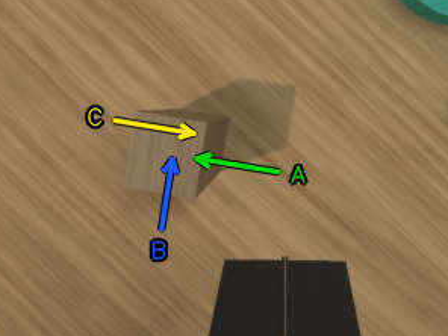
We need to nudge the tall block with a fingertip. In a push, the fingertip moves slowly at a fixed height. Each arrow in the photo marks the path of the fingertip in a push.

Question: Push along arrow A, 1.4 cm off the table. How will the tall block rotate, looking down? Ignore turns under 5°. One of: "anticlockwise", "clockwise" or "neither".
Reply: clockwise
